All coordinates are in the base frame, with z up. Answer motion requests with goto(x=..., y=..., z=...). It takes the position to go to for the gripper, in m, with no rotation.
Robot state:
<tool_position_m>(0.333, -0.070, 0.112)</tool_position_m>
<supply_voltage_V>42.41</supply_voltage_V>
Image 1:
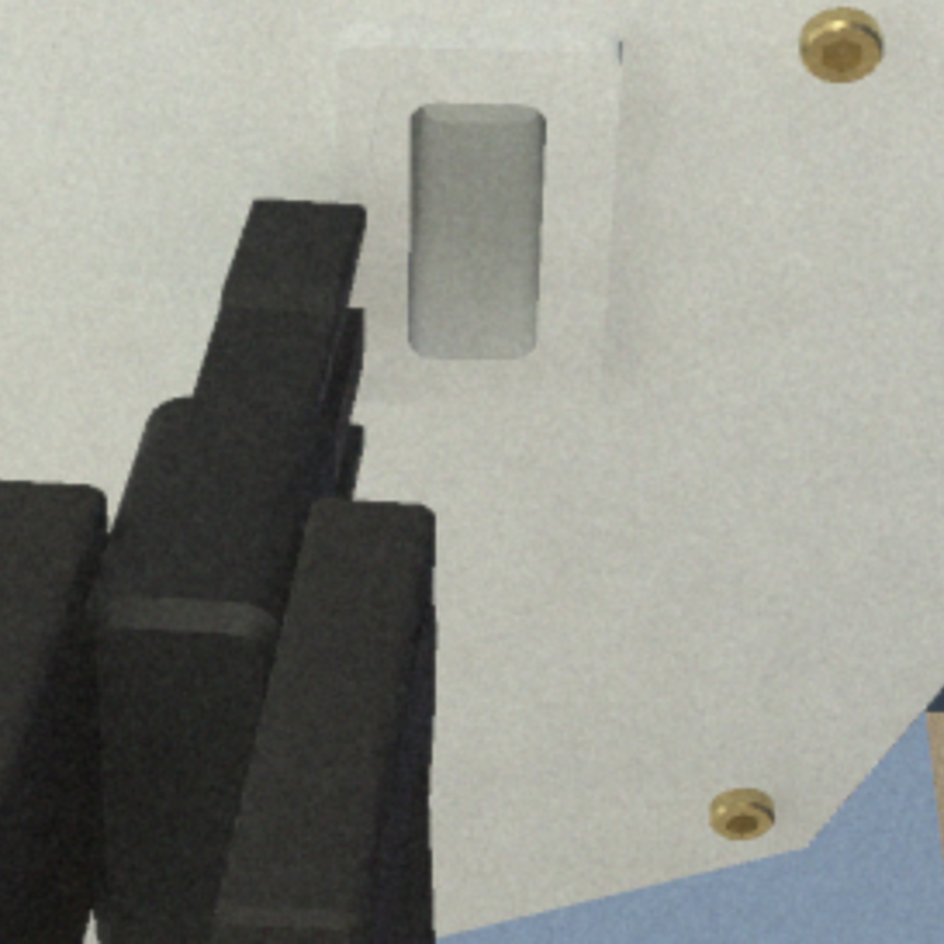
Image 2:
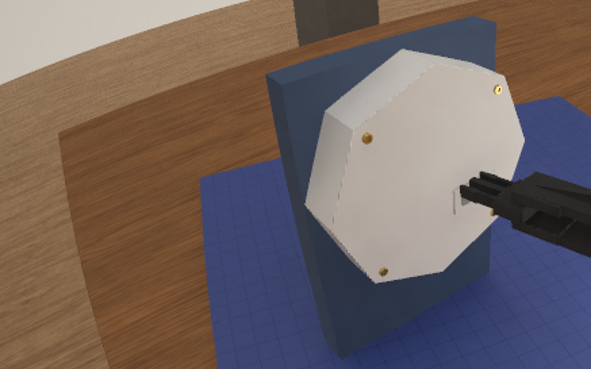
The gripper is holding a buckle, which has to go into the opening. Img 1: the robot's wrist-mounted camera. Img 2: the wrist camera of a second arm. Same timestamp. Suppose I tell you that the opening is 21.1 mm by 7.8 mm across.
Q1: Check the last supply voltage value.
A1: 42.41 V

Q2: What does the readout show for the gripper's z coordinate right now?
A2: 0.112 m
